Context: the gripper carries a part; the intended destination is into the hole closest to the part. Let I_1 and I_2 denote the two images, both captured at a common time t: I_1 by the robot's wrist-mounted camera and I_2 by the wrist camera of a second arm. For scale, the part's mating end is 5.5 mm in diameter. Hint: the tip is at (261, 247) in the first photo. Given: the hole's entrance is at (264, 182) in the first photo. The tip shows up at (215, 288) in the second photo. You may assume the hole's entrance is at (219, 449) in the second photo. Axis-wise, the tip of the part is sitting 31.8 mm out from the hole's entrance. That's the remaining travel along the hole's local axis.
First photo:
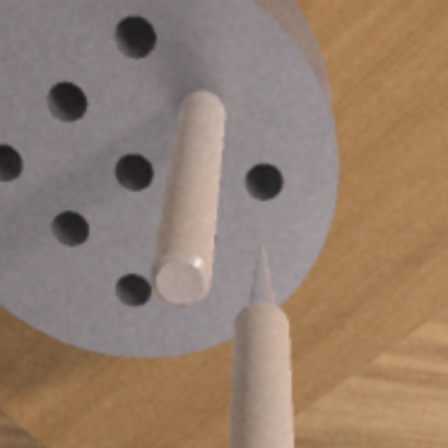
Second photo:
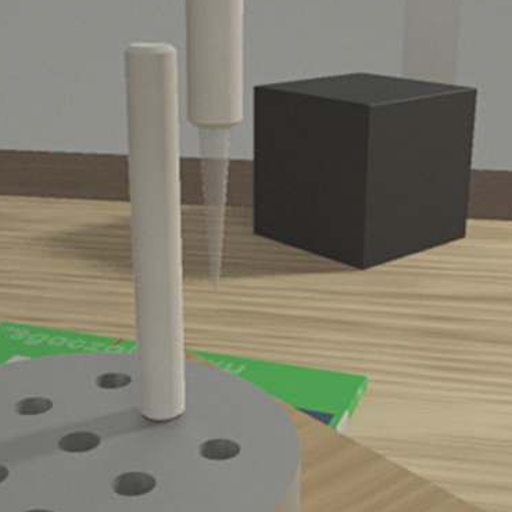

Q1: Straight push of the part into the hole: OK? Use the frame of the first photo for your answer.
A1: Yes. It's lined up and straight, so slide it straight in.
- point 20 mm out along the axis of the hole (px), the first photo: (263, 223)
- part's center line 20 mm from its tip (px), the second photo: (214, 178)
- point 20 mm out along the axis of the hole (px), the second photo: (218, 351)
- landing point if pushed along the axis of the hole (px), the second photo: (217, 447)
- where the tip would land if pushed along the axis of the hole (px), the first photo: (262, 179)
